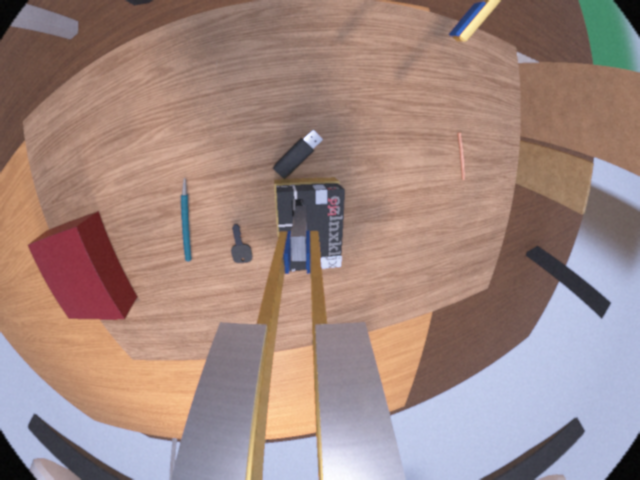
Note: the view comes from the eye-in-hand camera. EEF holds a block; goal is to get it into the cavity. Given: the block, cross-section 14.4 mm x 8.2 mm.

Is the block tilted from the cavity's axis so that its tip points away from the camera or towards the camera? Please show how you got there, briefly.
Tip at (301,215)
50 mm back along its center line: (298,246)
If it were straight, that would be at (311,248)
The difference has a component of 6.0 px towards the camera
At about 1.6 px/mm, that's 6.0 / 1.6 = 3.8 mm
Its rear end leans asin(3.8 / 50) = 4° that way, so its tip points away from the camera
Final answer: away
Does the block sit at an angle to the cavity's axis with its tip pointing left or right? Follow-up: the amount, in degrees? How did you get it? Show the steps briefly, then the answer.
Tip at (301,215)
50 mm back along its center line: (298,246)
If it were straight, that would be at (311,248)
The difference has a component of 11.7 px left
At about 1.85 px/mm, that's 11.7 / 1.85 = 6.3 mm
Its rear end leans asin(6.3 / 50) = 7° that way, so its tip points right
Final answer: right, 7°
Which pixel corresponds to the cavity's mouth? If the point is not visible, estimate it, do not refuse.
(297,208)
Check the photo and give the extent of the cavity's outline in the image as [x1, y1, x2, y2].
[291, 198, 303, 217]
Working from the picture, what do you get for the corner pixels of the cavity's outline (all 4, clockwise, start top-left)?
(291,199), (303,198), (303,217), (292,217)
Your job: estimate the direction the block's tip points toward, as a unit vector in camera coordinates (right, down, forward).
[-0.05, -0.41, 0.91]
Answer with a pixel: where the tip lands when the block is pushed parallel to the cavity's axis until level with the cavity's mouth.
(299,209)
